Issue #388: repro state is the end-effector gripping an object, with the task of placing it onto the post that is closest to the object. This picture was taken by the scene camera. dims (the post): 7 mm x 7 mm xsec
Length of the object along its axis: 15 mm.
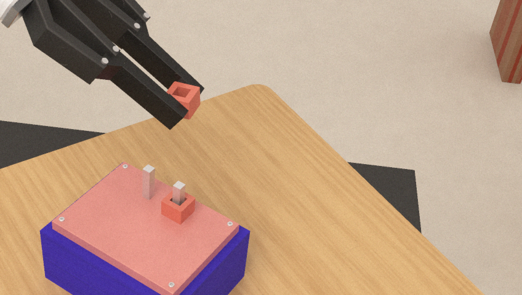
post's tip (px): (179, 185)
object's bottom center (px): (182, 108)
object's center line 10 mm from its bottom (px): (181, 97)
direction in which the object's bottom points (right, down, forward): [-0.01, 0.76, 0.65]
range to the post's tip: 64.2 cm
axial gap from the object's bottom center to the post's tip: 81.3 mm
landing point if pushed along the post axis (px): (178, 190)
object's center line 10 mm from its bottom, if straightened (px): (183, 97)
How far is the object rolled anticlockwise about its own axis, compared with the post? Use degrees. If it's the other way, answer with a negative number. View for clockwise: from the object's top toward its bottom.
13
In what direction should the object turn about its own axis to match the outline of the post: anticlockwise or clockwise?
clockwise
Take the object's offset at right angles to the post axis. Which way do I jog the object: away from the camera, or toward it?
away
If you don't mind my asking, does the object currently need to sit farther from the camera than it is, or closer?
farther
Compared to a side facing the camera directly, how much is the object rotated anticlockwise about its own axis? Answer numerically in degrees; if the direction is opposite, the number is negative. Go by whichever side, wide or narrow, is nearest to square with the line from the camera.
-26
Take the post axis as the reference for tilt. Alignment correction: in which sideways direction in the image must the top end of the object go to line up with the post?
Right
